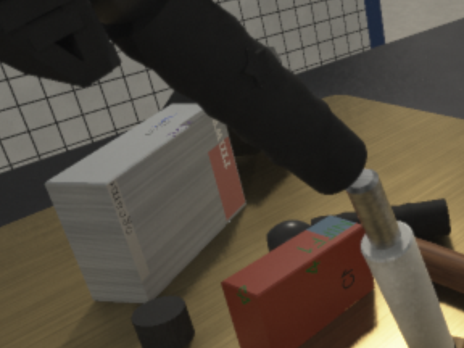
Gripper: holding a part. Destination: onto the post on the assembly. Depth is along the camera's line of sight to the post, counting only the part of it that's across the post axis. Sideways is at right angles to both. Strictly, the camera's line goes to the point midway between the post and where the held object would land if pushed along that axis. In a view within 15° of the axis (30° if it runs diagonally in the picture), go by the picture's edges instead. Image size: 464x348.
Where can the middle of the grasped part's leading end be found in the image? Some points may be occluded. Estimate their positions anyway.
(338, 164)

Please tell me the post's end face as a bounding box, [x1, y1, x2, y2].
[347, 168, 373, 187]

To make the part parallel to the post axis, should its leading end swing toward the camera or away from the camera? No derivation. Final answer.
Toward

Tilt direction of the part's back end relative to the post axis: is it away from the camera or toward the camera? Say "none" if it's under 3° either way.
Toward

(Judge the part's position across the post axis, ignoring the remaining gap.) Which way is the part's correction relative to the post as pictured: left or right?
Right

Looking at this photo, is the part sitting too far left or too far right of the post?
It's sitting too far left.

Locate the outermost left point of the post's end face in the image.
(347, 183)

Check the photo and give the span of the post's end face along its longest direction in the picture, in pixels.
27 px

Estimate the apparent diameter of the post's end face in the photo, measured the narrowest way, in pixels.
18 px

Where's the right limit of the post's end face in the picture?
(372, 172)

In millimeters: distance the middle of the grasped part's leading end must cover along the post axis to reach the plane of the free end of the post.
5.3 mm

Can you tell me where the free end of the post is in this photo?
(360, 178)

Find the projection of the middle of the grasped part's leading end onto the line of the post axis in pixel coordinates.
(353, 161)

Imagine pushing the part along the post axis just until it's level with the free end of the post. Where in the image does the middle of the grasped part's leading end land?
(345, 180)

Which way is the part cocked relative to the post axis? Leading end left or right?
Right

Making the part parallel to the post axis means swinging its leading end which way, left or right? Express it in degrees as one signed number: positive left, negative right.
18.5

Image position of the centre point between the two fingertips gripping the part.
(150, 24)

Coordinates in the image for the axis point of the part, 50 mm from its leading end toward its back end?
(169, 24)
